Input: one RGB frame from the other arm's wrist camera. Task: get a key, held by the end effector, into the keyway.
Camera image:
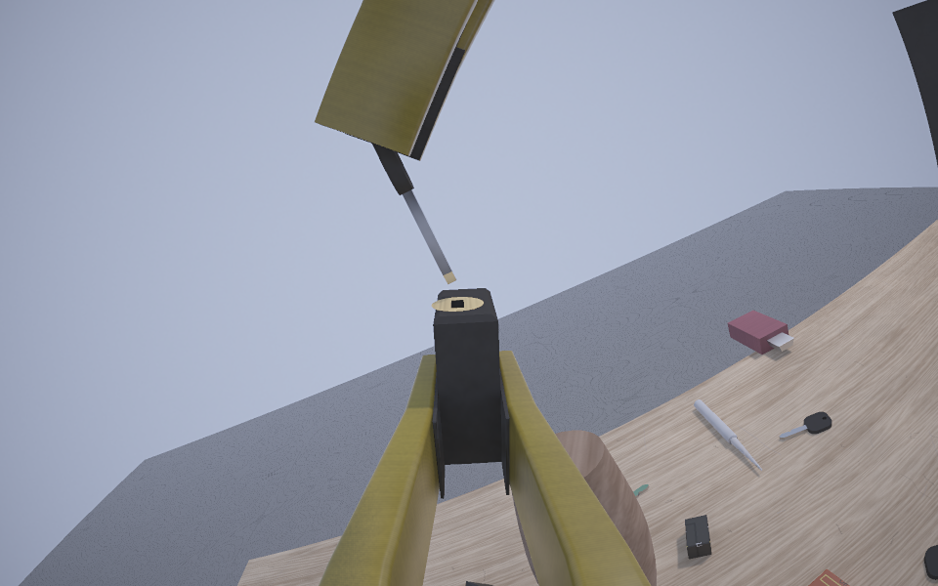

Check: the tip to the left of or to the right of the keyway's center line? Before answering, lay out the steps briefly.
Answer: Tip at (452, 281), keyway at (457, 304)
Gap along the axis ≈ 3.7 mm
Pushed straight in, it lands at (453, 296)
Its miss has a component of 3.9 px to the left
Scale that way ≈ 4.14 px/mm
Offset = 3.9 / 4.14 = 0.9 mm
Final answer: Left
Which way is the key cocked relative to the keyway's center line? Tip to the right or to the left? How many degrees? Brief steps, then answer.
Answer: Tip at (452, 281)
30 mm back along its center line: (397, 171)
If it were straight, that would be at (445, 159)
The difference has a component of 48.6 px to the left
At about 4.2 px/mm, that's 48.6 / 4.2 = 11.6 mm
Its rear end leans asin(11.6 / 30) = 23° that way, so its tip points to the right
Final answer: 23 deg right
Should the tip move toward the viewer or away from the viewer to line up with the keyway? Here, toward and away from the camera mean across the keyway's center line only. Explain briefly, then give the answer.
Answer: Tip at (452, 281), keyway at (457, 304)
Gap along the axis ≈ 3.7 mm
Pushed straight in, it lands at (453, 296)
Its miss has a component of 8.1 px away from the viewer
Scale that way ≈ 1.08 px/mm
Offset = 8.1 / 1.08 = 7.5 mm
Final answer: Toward
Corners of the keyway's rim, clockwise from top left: (451, 300), (463, 299), (464, 307), (450, 308)
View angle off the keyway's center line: 74 deg
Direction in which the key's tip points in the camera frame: [0.43, 0.87, 0.26]
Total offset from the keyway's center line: 7.6 mm
